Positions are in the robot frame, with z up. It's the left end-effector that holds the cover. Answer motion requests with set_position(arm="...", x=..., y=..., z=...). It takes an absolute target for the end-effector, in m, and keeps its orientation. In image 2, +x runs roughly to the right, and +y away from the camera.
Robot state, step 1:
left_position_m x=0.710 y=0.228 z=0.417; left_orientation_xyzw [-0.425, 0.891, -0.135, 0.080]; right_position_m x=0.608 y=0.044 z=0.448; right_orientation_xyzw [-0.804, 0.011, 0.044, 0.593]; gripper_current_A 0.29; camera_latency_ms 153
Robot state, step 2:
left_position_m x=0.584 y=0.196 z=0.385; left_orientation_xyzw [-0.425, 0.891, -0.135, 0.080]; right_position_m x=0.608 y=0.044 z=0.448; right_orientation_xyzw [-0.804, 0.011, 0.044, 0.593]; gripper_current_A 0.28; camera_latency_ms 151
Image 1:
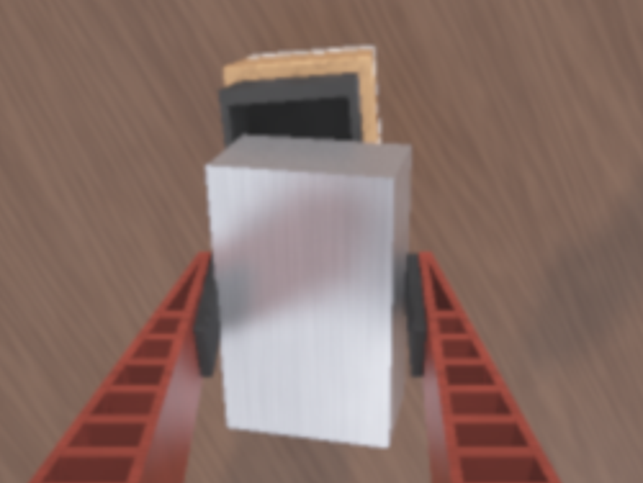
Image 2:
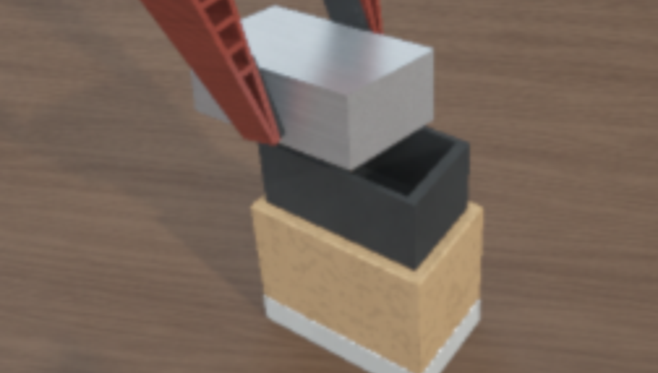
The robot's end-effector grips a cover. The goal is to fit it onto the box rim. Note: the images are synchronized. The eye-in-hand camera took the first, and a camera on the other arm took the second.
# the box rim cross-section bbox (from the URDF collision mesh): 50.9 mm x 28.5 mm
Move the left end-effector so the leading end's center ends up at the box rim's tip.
set_position(arm="left", x=0.597, y=0.194, z=0.378)
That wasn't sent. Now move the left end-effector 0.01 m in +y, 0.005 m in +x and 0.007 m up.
set_position(arm="left", x=0.589, y=0.206, z=0.392)
